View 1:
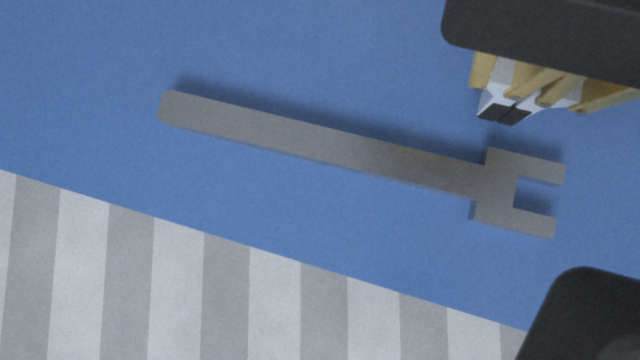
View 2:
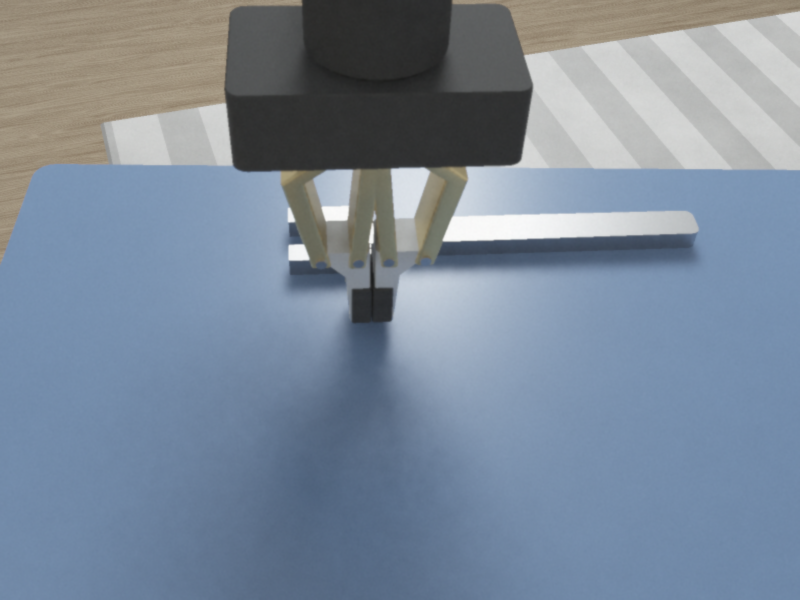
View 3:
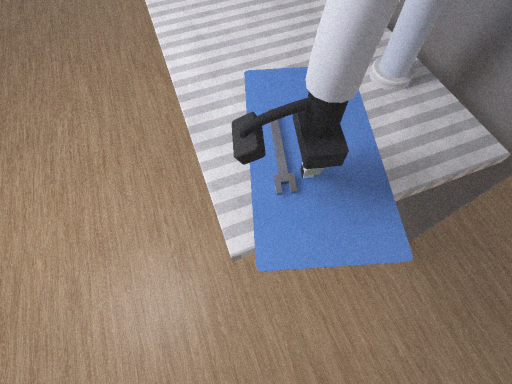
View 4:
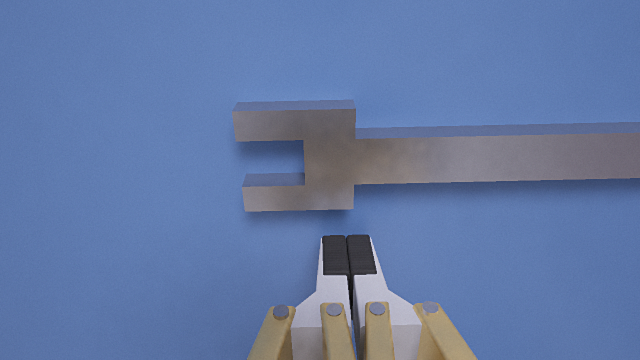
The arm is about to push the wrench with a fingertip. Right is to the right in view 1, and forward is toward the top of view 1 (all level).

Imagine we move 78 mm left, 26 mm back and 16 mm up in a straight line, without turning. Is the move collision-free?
Yes
